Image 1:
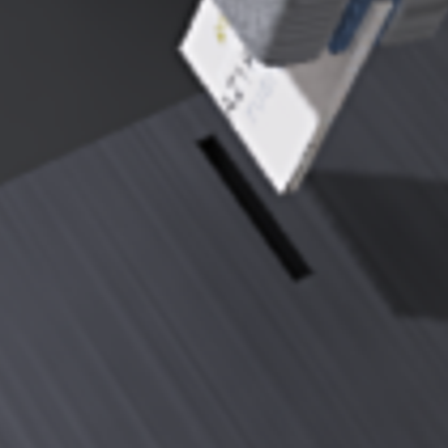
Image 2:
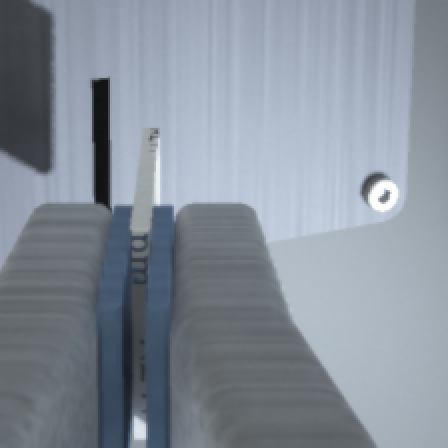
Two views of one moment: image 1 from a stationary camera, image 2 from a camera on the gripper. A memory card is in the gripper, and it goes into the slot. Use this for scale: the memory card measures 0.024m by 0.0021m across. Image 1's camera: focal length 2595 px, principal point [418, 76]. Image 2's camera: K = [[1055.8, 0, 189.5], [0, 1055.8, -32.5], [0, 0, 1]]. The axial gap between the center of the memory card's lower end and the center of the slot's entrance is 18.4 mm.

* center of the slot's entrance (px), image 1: [253, 206]
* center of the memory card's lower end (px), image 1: [237, 119]
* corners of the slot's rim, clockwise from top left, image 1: [194, 142], [213, 133], [314, 273], [294, 283]
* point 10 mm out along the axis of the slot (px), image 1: [253, 161]
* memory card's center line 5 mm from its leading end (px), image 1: [250, 91]
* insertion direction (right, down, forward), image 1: [-0.05, 0.60, 0.80]
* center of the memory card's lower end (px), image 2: [152, 212]
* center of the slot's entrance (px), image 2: [101, 157]
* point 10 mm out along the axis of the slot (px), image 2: [121, 182]
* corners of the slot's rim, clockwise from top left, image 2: [91, 79], [109, 77], [111, 232], [94, 235]
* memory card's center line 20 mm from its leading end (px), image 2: [145, 282]
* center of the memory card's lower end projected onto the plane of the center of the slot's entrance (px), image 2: [112, 163]
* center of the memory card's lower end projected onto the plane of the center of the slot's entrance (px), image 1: [237, 205]
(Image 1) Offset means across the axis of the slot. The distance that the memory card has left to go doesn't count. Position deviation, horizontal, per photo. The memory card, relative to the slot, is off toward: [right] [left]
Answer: Left
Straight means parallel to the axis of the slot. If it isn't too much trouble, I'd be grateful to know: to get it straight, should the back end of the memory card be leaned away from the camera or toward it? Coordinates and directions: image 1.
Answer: Toward
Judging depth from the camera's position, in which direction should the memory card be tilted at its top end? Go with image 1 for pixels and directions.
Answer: Toward the camera's position
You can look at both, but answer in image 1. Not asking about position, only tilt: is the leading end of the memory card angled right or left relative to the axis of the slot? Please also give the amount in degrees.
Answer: 19° left
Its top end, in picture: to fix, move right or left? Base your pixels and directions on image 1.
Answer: left
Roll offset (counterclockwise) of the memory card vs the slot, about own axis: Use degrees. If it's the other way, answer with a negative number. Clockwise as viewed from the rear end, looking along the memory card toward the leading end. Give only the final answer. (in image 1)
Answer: 0
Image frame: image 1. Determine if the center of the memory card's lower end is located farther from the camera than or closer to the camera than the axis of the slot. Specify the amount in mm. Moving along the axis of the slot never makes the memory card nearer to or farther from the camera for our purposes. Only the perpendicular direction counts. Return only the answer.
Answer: 0.3 mm farther
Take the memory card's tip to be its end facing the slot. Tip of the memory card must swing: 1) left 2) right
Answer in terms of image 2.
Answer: 1
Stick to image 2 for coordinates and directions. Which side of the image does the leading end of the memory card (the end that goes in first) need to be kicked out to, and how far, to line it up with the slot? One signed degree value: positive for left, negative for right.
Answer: 21°
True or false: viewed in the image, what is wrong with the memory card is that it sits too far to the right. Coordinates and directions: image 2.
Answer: True
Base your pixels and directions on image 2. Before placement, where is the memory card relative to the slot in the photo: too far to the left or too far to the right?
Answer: It's too far to the right.
